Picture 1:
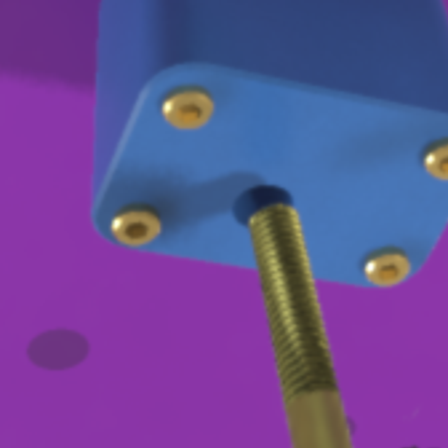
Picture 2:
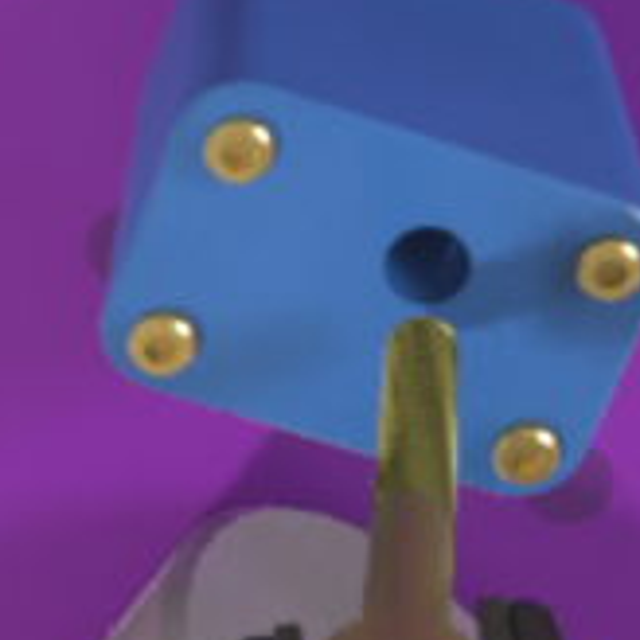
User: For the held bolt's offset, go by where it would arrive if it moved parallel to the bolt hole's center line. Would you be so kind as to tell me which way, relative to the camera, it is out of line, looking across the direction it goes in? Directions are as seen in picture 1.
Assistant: Toward the camera
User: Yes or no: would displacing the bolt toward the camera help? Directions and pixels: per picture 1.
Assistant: No
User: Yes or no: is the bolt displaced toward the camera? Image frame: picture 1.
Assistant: Yes
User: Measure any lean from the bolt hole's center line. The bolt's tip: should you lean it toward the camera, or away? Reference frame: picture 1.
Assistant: away
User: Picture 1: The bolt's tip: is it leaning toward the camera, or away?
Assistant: toward
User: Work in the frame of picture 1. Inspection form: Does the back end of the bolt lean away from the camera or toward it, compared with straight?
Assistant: The back end leans 5.2° away from the camera.
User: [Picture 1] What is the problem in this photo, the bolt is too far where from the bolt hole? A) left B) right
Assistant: B
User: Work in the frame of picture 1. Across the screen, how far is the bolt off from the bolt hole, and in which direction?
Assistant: 1.0 mm to the right
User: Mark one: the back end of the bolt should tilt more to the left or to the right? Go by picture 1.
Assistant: left
